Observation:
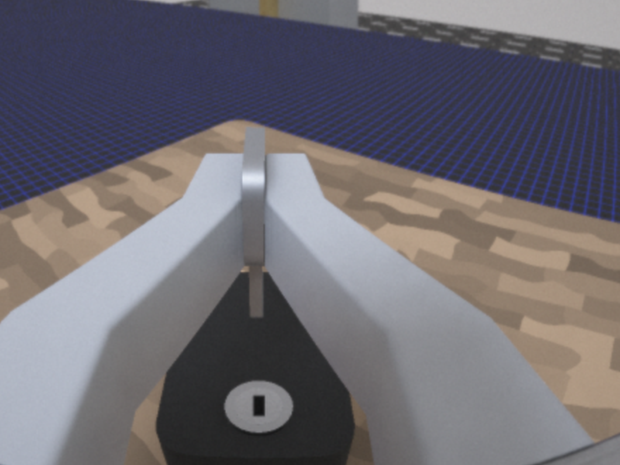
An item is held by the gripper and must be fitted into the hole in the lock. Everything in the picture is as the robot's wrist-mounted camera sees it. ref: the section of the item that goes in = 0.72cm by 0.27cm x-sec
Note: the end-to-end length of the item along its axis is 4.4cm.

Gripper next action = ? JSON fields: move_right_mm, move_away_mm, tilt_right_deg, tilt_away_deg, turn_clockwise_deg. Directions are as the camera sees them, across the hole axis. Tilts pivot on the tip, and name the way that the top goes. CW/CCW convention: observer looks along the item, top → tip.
{"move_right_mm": 0.1, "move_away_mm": -0.1, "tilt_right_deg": 0, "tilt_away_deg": 0, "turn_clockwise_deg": 0}
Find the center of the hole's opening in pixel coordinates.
(258, 405)
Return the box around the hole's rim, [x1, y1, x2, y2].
[252, 395, 264, 416]
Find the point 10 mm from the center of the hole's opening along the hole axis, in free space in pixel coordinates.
(258, 386)
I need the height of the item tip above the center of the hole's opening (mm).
38.6 mm
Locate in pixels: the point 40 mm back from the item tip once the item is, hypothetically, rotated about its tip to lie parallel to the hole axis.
(254, 161)
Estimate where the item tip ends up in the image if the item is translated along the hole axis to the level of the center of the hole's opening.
(258, 405)
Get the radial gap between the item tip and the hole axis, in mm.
0.2 mm
